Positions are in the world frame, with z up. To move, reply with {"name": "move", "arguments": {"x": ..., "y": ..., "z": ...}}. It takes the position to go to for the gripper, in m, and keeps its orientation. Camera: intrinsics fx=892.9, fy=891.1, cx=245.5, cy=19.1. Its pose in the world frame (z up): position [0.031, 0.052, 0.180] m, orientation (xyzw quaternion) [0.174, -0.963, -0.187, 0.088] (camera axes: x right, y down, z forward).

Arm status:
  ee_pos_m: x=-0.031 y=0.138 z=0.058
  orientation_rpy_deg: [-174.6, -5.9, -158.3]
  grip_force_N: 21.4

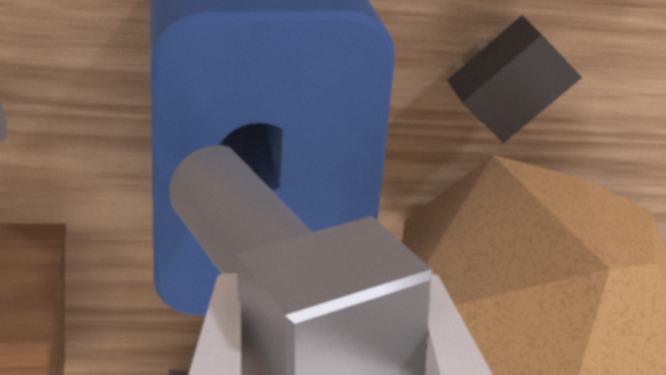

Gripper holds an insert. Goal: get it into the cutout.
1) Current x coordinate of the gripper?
-0.031

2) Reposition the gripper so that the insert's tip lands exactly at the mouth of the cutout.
{"name": "move", "arguments": {"x": -0.042, "y": 0.134, "z": 0.049}}

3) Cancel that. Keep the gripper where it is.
{"name": "move", "arguments": {"x": -0.031, "y": 0.138, "z": 0.058}}
